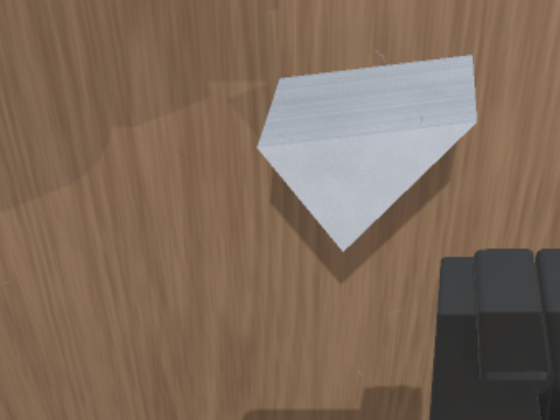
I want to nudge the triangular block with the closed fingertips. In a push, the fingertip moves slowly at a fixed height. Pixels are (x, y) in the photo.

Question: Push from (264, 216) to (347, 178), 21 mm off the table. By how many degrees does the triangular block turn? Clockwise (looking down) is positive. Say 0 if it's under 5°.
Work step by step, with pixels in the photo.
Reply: In the photo, it goes mostly right.
The center of mass is at (363, 139).
The push's line passes below the center of mass.
Pushing right, below the center of mass, turns it counterclockwise.
Answer: -24
